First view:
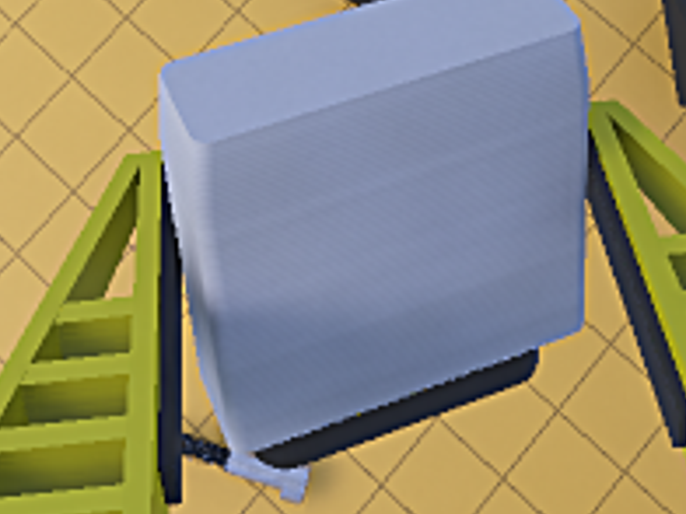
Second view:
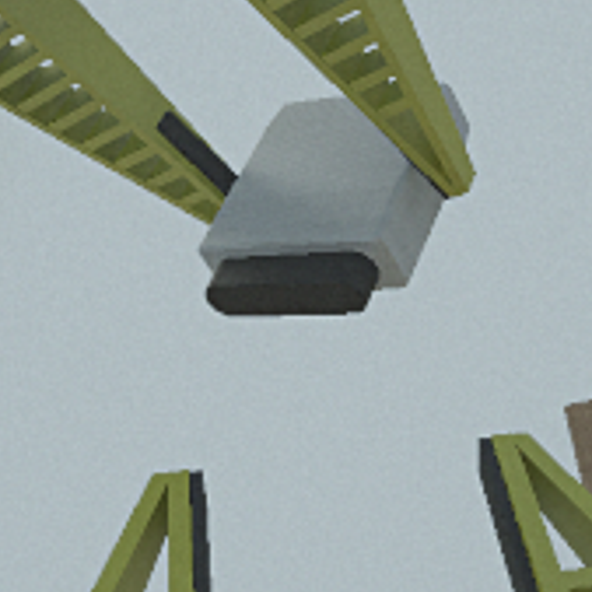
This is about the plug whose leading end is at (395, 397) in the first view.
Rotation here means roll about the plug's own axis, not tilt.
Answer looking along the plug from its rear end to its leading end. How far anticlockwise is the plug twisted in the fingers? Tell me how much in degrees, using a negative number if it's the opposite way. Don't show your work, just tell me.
+17
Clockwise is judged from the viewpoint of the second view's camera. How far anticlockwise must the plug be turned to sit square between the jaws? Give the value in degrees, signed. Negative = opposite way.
+17
